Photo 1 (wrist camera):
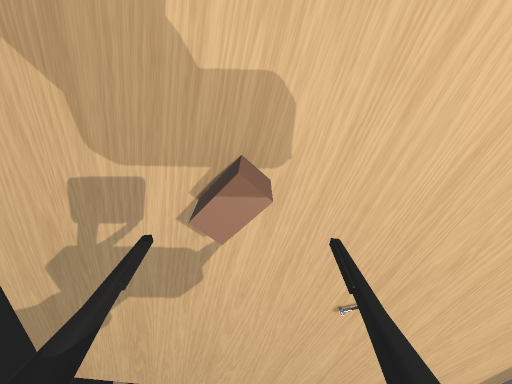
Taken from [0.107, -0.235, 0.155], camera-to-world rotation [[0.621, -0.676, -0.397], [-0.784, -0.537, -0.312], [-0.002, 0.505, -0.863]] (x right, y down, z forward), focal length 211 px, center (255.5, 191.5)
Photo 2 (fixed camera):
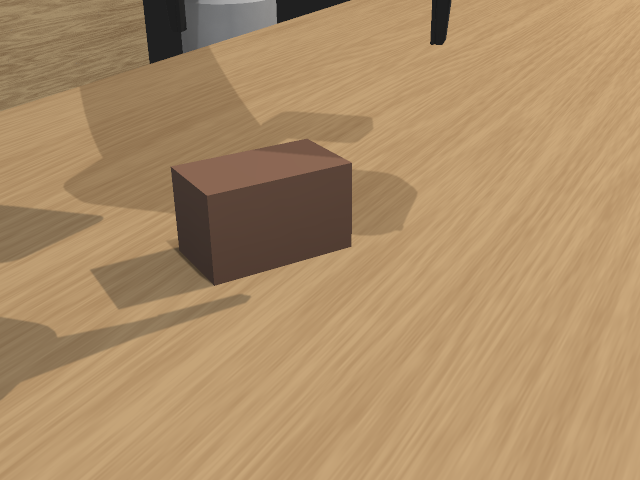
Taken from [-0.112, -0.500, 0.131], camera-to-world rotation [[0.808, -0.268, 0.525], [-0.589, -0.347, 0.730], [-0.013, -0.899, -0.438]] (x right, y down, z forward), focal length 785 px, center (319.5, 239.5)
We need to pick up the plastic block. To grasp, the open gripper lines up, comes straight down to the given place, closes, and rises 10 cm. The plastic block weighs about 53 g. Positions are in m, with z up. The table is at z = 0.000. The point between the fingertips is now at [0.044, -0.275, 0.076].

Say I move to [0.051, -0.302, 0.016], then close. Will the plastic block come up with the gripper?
No.
